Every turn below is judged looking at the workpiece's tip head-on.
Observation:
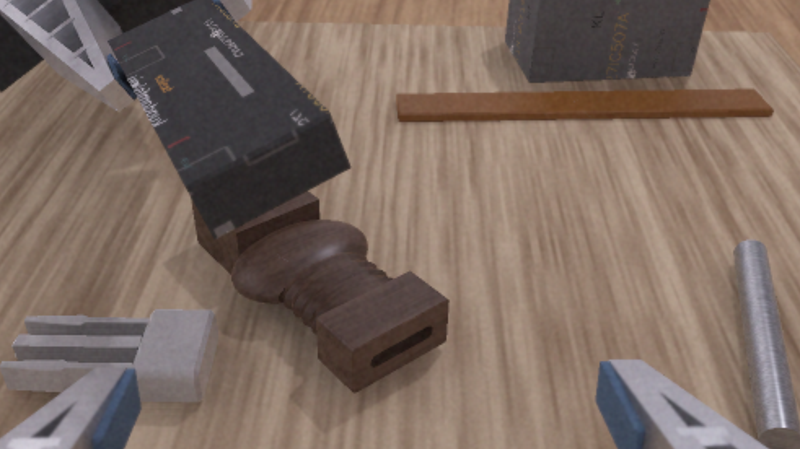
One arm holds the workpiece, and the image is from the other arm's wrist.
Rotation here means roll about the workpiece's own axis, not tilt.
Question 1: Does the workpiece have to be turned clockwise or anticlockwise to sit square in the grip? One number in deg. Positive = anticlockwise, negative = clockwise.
13

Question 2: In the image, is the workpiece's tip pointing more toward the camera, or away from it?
Toward

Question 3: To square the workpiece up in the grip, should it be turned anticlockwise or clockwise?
Anticlockwise
